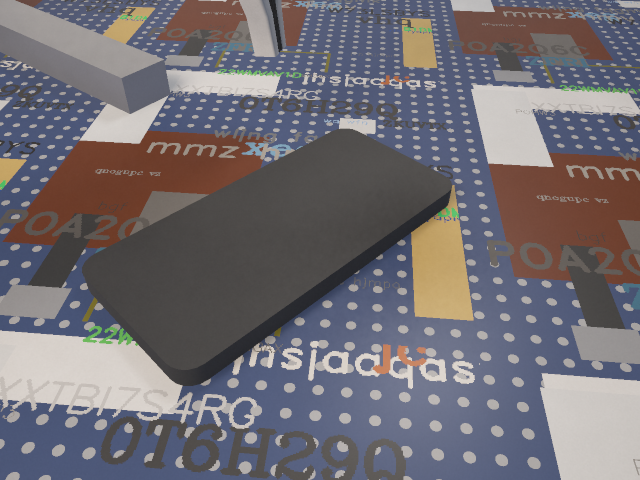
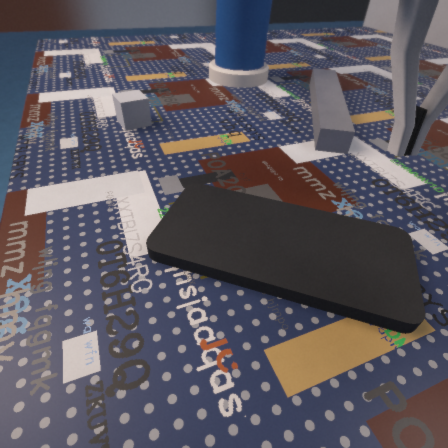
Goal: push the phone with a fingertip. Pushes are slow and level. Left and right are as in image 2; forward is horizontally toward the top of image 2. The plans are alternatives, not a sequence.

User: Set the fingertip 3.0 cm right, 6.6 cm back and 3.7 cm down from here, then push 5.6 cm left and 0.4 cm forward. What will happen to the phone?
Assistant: It slides along with almost no turn.

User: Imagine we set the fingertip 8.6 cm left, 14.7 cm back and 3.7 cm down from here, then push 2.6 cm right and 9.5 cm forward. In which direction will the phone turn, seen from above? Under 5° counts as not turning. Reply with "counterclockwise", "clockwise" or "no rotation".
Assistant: counterclockwise

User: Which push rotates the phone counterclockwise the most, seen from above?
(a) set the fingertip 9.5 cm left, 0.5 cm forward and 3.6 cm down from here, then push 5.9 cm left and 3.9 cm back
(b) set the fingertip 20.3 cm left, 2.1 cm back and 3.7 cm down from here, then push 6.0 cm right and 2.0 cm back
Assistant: (a)
